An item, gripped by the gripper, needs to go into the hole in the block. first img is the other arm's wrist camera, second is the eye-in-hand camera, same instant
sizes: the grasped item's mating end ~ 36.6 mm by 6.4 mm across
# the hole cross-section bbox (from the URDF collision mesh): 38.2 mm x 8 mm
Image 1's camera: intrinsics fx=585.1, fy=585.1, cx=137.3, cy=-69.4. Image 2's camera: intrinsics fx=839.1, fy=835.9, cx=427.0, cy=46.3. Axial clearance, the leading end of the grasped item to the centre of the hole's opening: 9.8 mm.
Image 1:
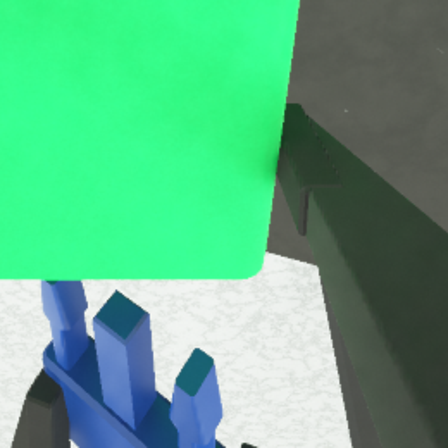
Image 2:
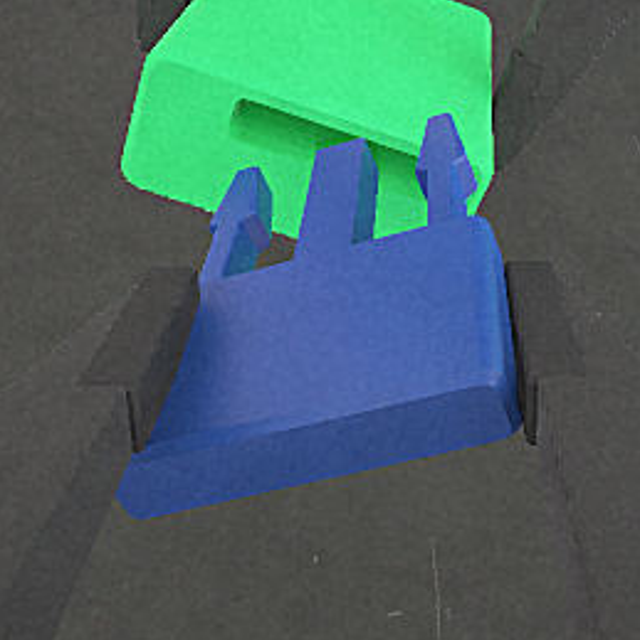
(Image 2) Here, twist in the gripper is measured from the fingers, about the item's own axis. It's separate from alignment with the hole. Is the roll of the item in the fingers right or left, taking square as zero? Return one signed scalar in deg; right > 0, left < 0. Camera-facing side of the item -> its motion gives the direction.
-17

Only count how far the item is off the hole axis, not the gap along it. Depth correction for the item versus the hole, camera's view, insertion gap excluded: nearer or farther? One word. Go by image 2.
farther

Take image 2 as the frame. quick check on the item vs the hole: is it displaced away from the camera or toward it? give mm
toward the camera, 5.9 mm

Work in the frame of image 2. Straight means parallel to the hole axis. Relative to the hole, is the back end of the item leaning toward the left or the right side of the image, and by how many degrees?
Toward the right side, 4 degrees

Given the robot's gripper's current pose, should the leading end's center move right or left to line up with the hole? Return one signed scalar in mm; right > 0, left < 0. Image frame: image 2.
-0.4

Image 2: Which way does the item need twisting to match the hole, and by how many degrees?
Clockwise, 38°

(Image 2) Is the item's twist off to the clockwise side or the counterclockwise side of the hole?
counterclockwise
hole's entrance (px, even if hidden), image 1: (121, 242)
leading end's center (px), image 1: (120, 314)
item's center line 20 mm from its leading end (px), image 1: (128, 385)
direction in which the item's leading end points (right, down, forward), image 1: [-0.06, -0.91, -0.41]
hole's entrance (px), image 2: (346, 155)
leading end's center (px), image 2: (348, 159)
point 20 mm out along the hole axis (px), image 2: (325, 234)
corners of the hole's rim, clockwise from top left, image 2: (237, 95), (468, 173), (450, 211), (225, 136)
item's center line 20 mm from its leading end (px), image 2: (334, 250)
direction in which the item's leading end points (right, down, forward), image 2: [0.00, -0.44, 0.90]
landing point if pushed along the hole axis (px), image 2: (357, 125)
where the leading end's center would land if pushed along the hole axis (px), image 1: (119, 275)

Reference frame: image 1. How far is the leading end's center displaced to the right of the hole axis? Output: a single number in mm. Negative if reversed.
-0.4
